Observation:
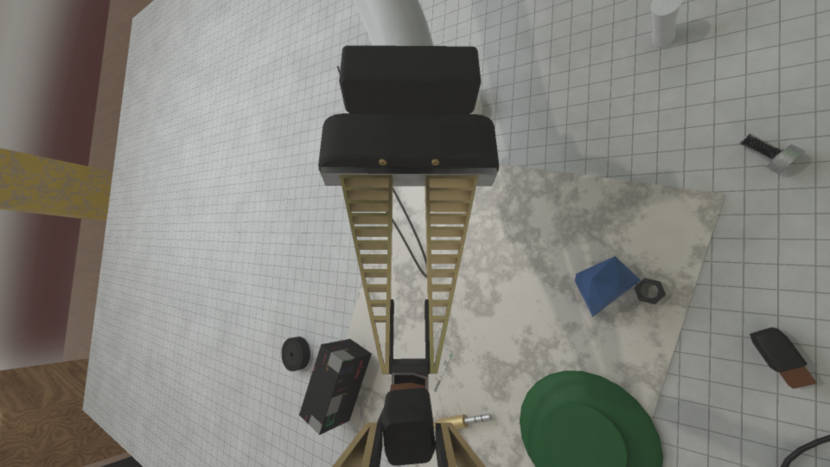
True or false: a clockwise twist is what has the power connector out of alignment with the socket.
False
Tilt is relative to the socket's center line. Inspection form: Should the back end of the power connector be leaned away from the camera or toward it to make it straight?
The back end should be leaned 2° toward the camera.
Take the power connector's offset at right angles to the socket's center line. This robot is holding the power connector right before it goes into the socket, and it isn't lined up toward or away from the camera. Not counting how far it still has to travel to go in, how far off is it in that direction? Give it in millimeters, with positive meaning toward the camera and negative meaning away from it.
+2 mm
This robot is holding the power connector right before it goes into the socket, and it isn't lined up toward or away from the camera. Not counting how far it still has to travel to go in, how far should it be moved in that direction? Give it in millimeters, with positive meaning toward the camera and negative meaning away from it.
-2 mm
